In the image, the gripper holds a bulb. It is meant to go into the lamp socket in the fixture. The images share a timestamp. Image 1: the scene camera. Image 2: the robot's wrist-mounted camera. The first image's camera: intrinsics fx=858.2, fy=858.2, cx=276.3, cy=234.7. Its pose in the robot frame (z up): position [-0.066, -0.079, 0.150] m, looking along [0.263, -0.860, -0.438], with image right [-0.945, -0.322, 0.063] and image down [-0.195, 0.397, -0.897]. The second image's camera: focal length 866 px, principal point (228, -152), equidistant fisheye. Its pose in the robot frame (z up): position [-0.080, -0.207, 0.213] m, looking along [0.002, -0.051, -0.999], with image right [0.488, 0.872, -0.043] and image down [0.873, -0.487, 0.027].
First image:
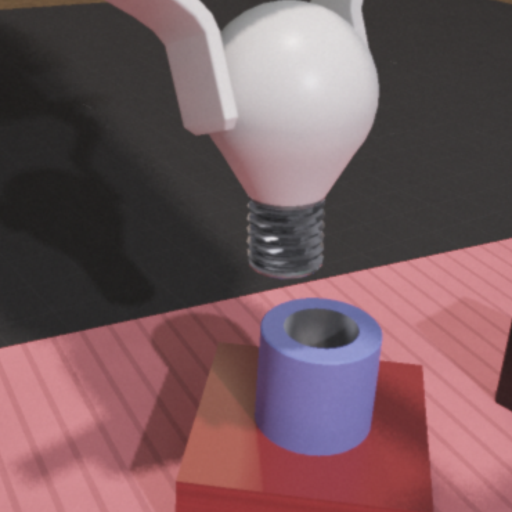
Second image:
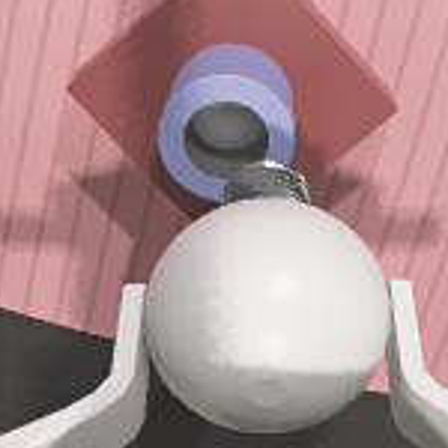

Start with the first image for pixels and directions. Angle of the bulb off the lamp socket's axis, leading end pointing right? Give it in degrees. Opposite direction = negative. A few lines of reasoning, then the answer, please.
Leading end at (285, 263)
50 mm back along its center line: (289, 35)
If it were straight, that would be at (302, 37)
The difference has a component of 13.2 px left
At about 5.08 px/mm, that's 13.2 / 5.08 = 2.6 mm
Its rear end leans asin(2.6 / 50) = 3° that way, so its leading end points right
Final answer: 3
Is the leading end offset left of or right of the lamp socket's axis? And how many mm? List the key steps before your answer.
Leading end at (285, 263), lamp socket at (321, 327)
Gap along the axis ≈ 17.2 mm
Pushed straight in, it lands at (280, 329)
Its miss has a component of 41.2 px left
Scale that way ≈ 4.33 px/mm
Offset = 41.2 / 4.33 = 9.5 mm
Final answer: left, 9.5 mm
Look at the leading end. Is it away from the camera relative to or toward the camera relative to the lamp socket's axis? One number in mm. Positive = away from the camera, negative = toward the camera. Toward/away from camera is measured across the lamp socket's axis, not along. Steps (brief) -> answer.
The first image: leading end at (285, 263), lamp socket at (321, 327)
The second image: leading end at (265, 198), lamp socket at (226, 140)
Let g be the gap along the axis, d the offset away from the first image's camera, and s the offset to the right in the first image
s ≈ -9.5 mm
In the first image it looks 13.3 mm out along the axis: 0.85 g + 0.53 d + 0.01 s = 13.3
In the second image it looks 8.8 mm across the axis (right is positive): -0.63 d - 0.77 s = 8.8
Solving: g = 17.2 mm, d = -2.4 mm
Final answer: -2.4
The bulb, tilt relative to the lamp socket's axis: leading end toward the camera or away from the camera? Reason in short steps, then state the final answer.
Leading end at (285, 263)
50 mm back along its center line: (289, 35)
If it were straight, that would be at (302, 37)
The difference has a component of 2.2 px away from the camera
At about 1.18 px/mm, that's 2.2 / 1.18 = 1.9 mm
Its rear end leans asin(1.9 / 50) = 2° that way, so its leading end points toward the camera
Final answer: toward
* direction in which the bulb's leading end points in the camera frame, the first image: [-0.01, 0.92, 0.40]
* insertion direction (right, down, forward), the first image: [-0.06, 0.90, 0.44]
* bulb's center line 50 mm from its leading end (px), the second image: (267, 363)
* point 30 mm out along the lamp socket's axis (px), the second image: (218, 200)
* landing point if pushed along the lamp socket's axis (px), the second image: (266, 164)
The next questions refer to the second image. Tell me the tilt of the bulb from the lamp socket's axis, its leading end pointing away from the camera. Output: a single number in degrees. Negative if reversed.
-4
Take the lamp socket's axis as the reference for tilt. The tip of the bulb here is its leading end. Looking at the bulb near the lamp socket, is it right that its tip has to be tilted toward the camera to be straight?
No
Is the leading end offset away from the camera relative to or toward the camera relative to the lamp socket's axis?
away
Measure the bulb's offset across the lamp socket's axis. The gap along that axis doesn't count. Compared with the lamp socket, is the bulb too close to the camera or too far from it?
Too far
